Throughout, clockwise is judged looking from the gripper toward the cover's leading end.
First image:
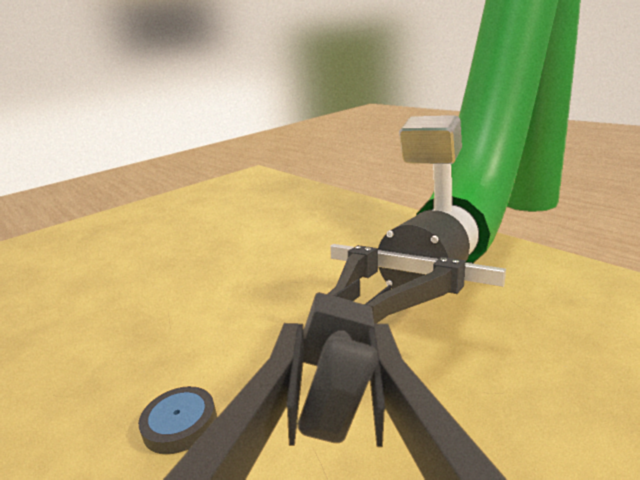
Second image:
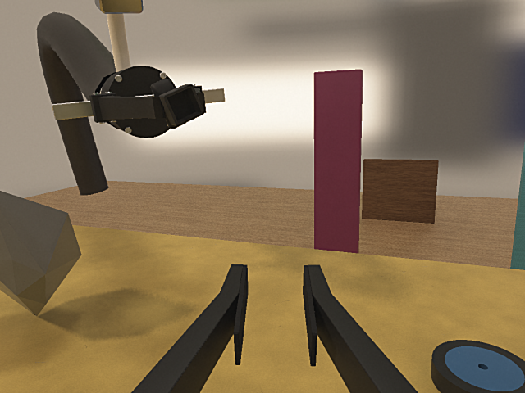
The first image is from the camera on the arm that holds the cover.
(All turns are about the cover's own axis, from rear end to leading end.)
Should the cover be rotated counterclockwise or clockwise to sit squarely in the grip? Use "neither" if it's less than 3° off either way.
counterclockwise
